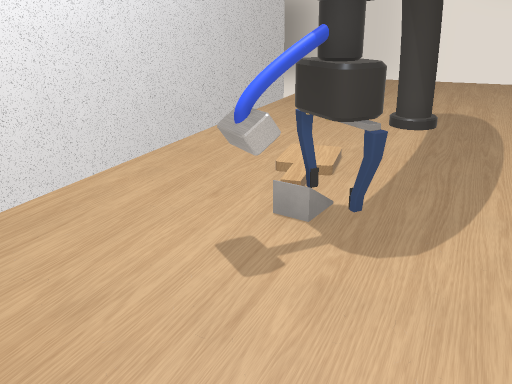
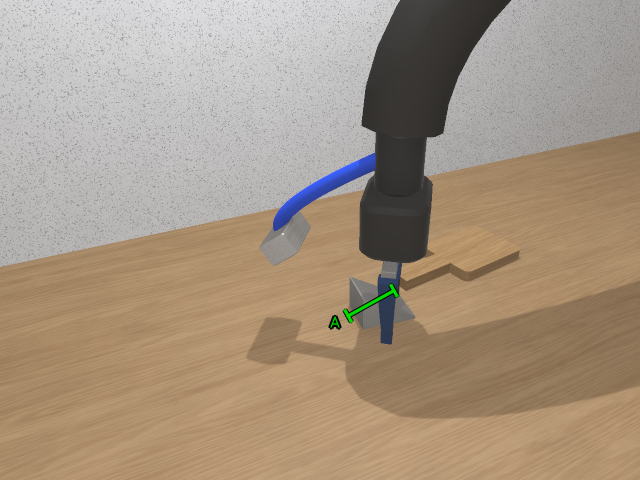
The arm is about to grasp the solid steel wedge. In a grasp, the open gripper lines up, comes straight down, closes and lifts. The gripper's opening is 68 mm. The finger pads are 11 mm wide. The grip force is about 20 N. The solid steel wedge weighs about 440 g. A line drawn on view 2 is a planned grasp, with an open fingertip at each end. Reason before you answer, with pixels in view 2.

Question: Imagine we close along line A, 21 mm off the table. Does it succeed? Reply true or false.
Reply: Open fingertips: (348, 315) and (393, 290)
Way in: clear.
The fingers overlap it by 17 mm from their tips.
They meet a corner or a slope.
That's too steep for friction to hold.
Answer: false
